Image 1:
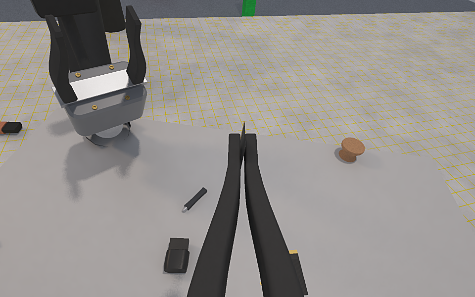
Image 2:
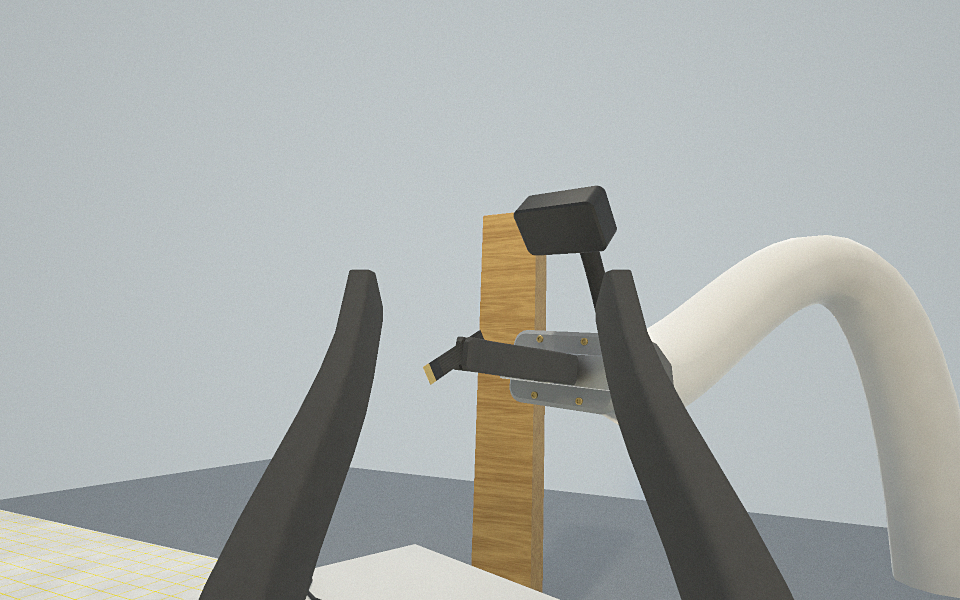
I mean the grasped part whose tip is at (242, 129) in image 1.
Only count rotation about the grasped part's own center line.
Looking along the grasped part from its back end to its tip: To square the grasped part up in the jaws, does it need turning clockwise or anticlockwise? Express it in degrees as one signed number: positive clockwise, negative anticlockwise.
-12
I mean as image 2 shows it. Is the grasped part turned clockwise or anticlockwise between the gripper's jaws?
anticlockwise
